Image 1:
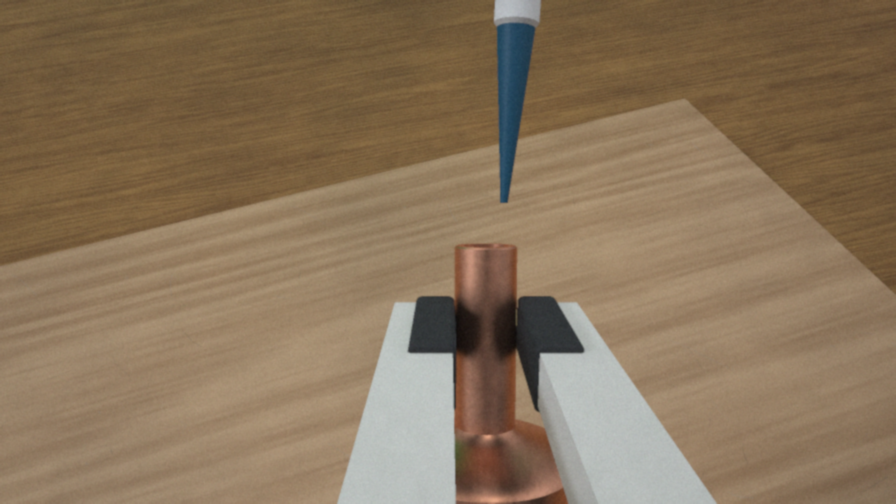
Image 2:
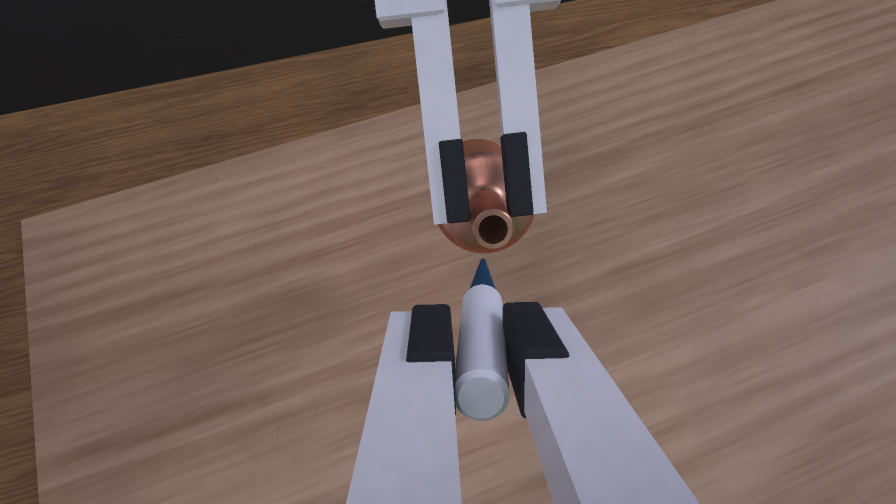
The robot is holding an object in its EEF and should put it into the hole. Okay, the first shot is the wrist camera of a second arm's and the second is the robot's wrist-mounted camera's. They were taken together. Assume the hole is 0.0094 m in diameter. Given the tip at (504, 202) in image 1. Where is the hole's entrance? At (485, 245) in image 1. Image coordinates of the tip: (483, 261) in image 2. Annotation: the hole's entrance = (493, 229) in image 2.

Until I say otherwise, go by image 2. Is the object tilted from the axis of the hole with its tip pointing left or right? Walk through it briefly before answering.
Tip at (483, 261)
50 mm back along its center line: (482, 320)
If it were straight, that would be at (495, 321)
The difference has a component of 13.4 px left
At about 4.43 px/mm, that's 13.4 / 4.43 = 3.0 mm
Its back end leans asin(3.0 / 50) = 3° that way, so its tip points right
Answer: right
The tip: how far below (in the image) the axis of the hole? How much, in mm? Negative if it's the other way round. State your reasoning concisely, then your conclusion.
Tip at (483, 261), hole at (493, 229)
Gap along the axis ≈ 8.9 mm
Pushed straight in, it lands at (481, 253)
Its miss has a component of 23.8 px down in the image
Scale that way ≈ 3.03 px/mm
Offset = 23.8 / 3.03 = 7.9 mm
Answer: 7.9
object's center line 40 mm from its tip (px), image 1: (516, 16)
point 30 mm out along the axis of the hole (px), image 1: (486, 100)
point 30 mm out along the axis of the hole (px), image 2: (501, 254)
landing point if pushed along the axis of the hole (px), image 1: (503, 242)
